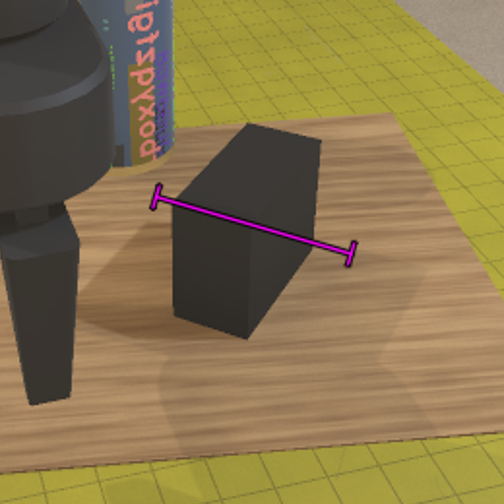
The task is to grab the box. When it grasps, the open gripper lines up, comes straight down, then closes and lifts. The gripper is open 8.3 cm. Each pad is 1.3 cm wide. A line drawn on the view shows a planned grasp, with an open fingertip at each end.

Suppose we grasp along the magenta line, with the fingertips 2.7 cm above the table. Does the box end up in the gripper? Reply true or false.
true
